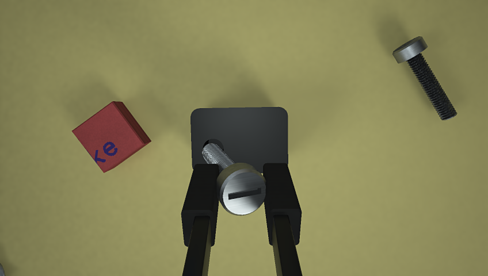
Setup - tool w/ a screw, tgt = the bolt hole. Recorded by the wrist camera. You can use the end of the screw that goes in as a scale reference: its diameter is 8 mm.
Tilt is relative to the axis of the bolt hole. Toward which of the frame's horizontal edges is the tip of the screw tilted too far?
Toward the top edge
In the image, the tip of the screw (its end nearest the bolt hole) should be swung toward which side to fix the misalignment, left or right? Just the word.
right
